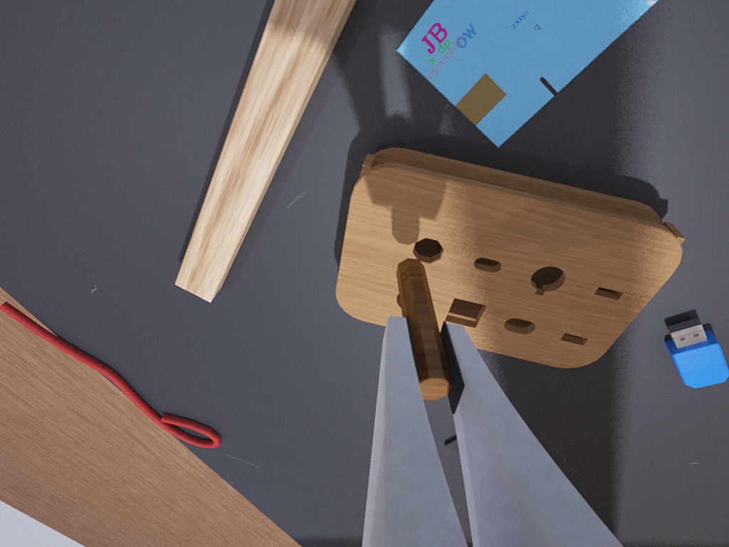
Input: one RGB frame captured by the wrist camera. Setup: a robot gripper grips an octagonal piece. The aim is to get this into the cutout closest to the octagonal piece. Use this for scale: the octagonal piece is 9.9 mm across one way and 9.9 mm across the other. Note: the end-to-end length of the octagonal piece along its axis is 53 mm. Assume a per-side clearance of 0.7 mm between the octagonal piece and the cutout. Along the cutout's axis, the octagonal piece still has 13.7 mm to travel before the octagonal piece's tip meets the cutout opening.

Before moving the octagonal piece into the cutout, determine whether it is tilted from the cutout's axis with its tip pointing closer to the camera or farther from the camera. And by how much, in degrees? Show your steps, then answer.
If it were straight, the octagonal piece would be seen about 37° from end-on
It's seen about 39° from end-on
Its rear end leans 39 - 37 = 2° farther from the camera, so its tip points closer to the camera
Answer: 2° closer
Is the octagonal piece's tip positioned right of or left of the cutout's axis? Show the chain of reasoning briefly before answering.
Tip at [410, 268], cutout at [427, 251]
Gap along the axis ≈ 13.7 mm
Pushed straight in, it lands at [412, 248]
Its miss has a component of 15.5 px left
Scale that way ≈ 2.53 px/mm
Offset = 15.5 / 2.53 = 6.1 mm
Answer: left
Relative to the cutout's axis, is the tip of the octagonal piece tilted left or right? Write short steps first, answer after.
Tip at [410, 268]
50 mm back along its center line: [431, 381]
If it were straight, that would be at [396, 377]
The difference has a component of 34.7 px right
At about 3.68 px/mm, that's 34.7 / 3.68 = 9.4 mm
Its rear end leans asin(9.4 / 50) = 11° that way, so its tip points left
Answer: left
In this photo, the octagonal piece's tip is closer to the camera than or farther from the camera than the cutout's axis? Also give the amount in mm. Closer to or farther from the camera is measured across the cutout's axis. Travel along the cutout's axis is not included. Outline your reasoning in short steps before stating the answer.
Tip at [410, 268], cutout at [427, 251]
Gap along the axis ≈ 13.7 mm
Pushed straight in, it lands at [412, 248]
Its miss has a component of 1.4 px closer to the camera
Scale that way ≈ 2.08 px/mm
Offset = 1.4 / 2.08 = 0.7 mm
Answer: 0.7 mm closer
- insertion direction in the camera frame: [0.16, -0.61, 0.78]
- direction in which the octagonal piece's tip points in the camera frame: [-0.03, -0.63, 0.78]
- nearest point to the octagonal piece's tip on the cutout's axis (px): [426, 271]
